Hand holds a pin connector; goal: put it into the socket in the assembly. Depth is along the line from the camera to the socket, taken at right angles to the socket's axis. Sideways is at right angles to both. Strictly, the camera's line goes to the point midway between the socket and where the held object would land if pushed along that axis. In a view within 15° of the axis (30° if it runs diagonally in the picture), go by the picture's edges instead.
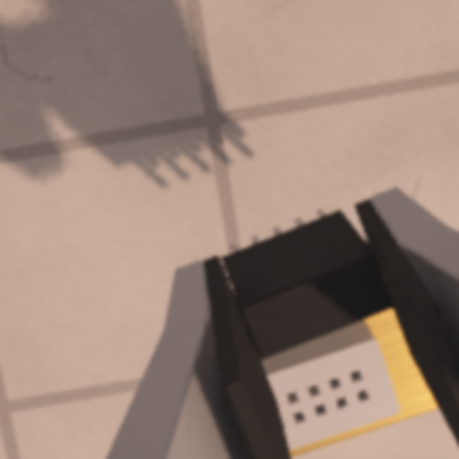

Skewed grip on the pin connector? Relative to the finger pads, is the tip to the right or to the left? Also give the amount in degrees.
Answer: left, 4°
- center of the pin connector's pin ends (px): (280, 240)
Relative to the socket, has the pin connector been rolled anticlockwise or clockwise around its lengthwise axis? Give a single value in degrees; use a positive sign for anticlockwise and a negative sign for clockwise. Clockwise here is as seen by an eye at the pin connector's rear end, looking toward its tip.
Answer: +2
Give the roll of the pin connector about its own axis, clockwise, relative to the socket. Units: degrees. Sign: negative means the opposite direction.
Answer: -2
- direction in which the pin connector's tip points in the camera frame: [-0.06, -0.17, 0.98]
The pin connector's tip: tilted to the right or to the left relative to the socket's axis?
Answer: left
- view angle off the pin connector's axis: 22°
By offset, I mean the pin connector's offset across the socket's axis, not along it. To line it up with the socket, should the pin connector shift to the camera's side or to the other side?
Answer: the other side
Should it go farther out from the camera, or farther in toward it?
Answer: Farther out from the camera, 27.6 mm.
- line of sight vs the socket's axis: 30°
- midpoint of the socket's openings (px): (317, 400)
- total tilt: 2°
